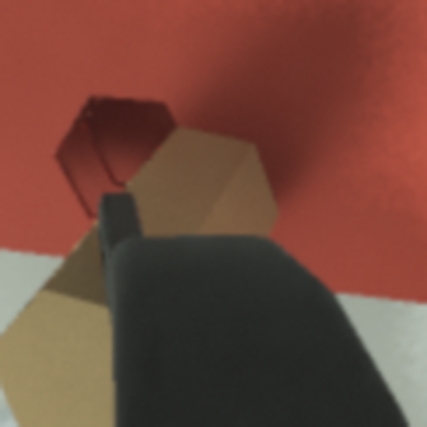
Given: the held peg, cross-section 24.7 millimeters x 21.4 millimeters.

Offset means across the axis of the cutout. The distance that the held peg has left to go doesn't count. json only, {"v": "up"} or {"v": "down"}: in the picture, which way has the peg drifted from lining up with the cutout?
{"v": "down"}

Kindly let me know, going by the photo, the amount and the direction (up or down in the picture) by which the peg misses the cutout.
Down, 3 mm

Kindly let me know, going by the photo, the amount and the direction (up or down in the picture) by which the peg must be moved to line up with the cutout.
Up, 3 mm

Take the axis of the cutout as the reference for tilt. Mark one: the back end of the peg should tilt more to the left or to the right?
right

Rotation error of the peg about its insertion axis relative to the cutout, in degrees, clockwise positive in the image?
+7.3

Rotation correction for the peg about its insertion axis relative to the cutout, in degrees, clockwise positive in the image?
-7.3

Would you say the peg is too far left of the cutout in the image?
No

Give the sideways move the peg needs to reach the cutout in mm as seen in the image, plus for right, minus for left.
-14 mm
